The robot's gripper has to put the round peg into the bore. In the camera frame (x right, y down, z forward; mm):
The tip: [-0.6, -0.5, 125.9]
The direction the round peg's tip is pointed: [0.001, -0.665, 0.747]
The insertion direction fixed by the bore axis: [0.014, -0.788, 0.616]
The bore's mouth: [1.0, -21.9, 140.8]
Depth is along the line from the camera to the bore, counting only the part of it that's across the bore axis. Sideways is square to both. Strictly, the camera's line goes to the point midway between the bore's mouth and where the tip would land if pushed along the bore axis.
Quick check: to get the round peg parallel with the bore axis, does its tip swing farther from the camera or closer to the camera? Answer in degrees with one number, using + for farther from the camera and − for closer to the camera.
-10
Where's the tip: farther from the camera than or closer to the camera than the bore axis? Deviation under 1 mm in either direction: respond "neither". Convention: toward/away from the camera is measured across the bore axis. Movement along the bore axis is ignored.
Farther
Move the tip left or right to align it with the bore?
Right
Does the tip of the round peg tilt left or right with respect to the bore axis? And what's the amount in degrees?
Left, 1°
